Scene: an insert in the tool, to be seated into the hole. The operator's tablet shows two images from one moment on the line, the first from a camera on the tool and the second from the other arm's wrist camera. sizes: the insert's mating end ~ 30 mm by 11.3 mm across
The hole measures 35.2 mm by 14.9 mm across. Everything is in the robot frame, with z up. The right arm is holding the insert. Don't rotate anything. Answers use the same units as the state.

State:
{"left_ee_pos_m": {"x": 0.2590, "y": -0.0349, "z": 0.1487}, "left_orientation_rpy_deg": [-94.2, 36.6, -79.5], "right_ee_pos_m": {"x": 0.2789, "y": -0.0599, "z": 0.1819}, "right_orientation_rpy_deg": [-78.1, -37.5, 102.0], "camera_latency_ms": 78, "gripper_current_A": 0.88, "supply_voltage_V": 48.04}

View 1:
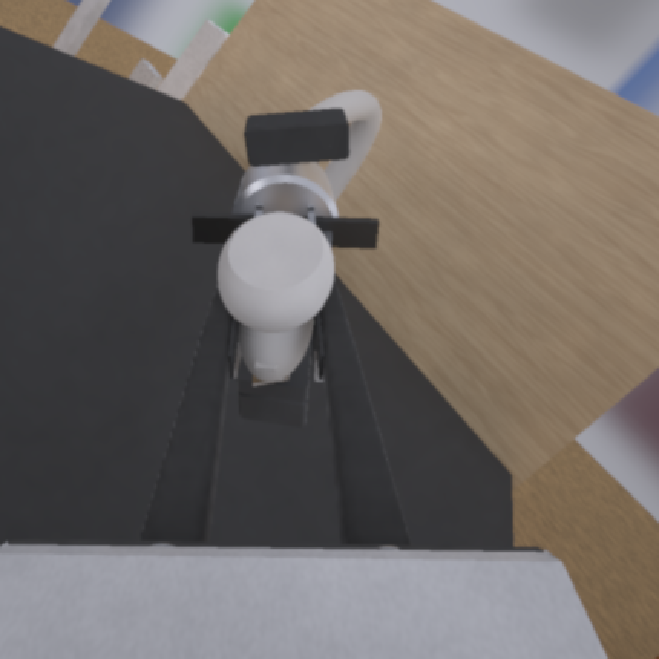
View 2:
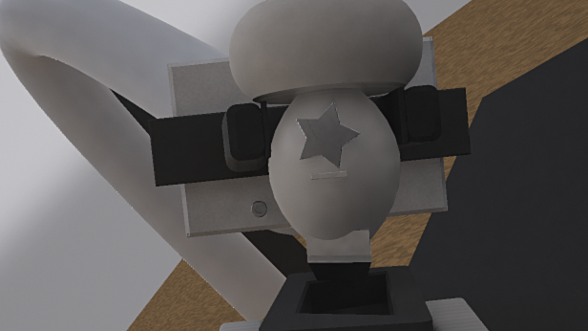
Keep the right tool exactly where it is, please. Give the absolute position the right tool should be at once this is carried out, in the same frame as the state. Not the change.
{"x": 0.2789, "y": -0.0599, "z": 0.1819}

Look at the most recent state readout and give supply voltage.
48.04 V
